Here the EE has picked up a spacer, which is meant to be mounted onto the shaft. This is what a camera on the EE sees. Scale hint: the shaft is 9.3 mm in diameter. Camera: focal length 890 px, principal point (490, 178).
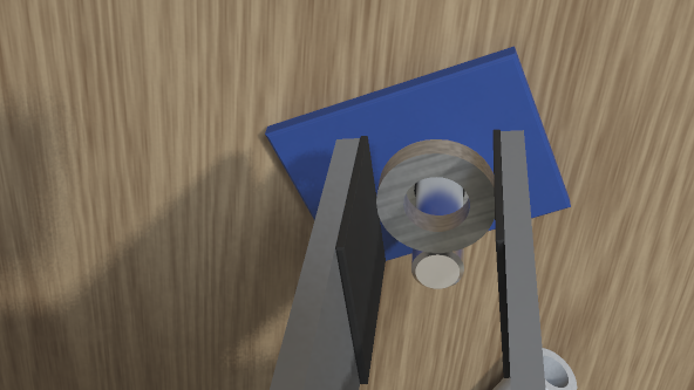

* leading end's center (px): (437, 189)
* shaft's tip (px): (437, 272)
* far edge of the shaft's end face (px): (437, 288)
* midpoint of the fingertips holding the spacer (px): (436, 197)
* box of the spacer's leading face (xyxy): [379, 138, 496, 236]
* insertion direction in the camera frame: [-0.03, -0.56, 0.83]
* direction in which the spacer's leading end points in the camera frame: [-0.01, -0.54, 0.84]
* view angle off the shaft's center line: 40°
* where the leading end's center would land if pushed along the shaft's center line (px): (438, 169)

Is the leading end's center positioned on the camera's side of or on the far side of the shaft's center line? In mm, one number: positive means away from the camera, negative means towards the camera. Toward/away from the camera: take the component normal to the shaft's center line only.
-22

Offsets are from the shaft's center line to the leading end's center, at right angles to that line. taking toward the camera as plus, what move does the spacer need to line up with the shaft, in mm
-22 mm

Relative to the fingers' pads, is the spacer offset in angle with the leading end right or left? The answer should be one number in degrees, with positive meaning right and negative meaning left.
0

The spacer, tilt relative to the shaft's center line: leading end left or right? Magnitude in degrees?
right, 1°
